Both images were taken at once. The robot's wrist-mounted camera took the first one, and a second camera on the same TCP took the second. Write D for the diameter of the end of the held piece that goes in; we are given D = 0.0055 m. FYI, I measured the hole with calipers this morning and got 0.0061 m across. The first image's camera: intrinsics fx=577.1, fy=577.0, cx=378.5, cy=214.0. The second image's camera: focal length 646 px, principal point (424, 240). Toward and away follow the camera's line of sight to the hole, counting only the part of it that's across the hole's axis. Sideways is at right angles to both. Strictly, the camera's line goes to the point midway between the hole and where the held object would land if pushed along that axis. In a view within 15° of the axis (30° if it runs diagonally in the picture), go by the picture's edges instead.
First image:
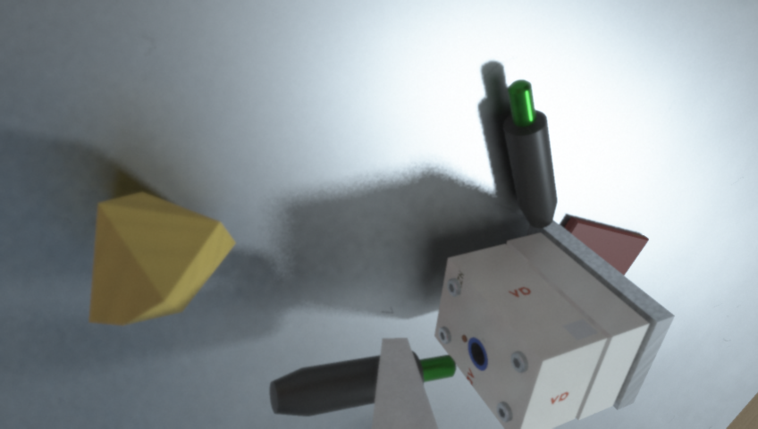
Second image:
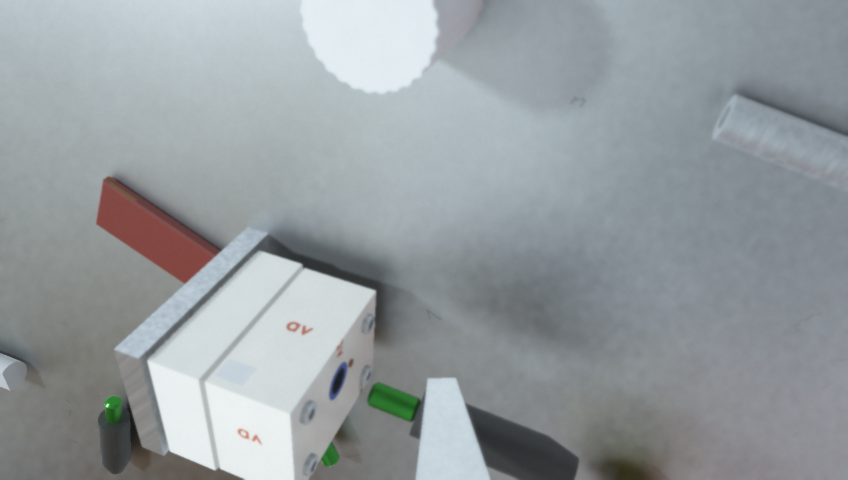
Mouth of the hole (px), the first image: (477, 353)
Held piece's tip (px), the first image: (452, 365)
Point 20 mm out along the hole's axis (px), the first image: (408, 376)
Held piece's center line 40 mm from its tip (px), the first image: (296, 393)
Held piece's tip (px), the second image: (370, 392)
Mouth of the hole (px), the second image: (338, 380)
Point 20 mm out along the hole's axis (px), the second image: (423, 411)
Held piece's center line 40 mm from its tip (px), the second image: (548, 463)
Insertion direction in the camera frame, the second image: [-0.93, -0.27, 0.24]
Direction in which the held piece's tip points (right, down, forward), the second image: [-0.93, -0.34, 0.12]
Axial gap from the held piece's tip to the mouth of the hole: 7.9 mm
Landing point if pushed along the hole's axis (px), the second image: (337, 380)
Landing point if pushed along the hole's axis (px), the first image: (478, 356)
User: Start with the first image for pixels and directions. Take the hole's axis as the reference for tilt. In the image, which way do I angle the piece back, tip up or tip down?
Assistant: Tip up
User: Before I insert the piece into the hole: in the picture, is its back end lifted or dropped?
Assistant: Lifted
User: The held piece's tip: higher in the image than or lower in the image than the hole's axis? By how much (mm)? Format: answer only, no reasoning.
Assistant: Lower, 0.7 mm
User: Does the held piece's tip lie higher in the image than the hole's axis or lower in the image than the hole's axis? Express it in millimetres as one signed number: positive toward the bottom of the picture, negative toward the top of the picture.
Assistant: +0.7
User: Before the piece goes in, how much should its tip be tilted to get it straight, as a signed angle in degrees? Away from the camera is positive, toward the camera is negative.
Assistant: -4°
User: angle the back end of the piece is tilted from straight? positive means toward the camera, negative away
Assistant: +4°
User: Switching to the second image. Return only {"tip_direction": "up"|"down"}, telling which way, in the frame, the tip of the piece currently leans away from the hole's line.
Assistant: {"tip_direction": "up"}
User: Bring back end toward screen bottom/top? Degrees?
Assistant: Toward screen top, 2°
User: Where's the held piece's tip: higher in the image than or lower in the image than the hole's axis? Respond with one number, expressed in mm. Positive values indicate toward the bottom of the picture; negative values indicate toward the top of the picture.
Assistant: 0.0
